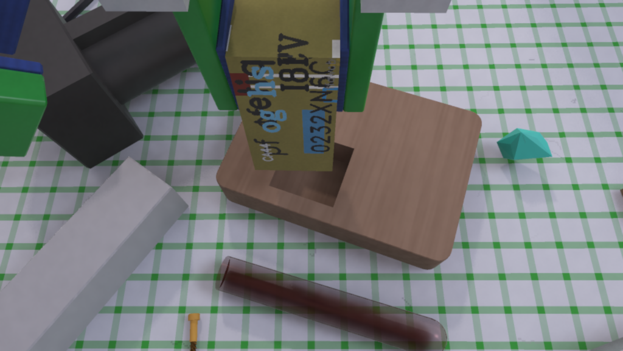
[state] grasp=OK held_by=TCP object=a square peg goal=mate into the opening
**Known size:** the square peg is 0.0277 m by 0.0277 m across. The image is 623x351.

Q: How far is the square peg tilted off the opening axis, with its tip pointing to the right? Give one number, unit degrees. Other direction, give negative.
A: -1
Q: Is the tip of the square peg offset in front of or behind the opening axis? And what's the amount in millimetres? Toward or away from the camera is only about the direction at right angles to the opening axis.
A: 2.4 mm behind
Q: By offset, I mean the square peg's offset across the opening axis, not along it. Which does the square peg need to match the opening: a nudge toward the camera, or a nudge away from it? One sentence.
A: It needs a nudge toward the camera.
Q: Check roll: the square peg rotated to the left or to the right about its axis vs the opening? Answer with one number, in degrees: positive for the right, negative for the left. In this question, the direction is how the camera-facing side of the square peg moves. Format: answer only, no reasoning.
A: 18
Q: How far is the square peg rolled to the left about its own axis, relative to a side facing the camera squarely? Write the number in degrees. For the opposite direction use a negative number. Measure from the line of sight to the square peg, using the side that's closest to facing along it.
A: 6
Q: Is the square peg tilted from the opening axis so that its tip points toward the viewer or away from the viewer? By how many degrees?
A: 6 degrees toward
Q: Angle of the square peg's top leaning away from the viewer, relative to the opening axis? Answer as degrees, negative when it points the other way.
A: 6
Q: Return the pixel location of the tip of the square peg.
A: [295, 138]
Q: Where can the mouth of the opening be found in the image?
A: [312, 166]
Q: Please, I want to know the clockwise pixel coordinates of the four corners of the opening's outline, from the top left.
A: [293, 129], [354, 148], [333, 207], [268, 185]
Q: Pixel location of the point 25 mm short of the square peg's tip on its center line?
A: [291, 95]
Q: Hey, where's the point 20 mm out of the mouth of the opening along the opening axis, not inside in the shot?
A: [311, 145]
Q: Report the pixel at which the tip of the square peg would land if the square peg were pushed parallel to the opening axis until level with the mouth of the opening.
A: [297, 162]
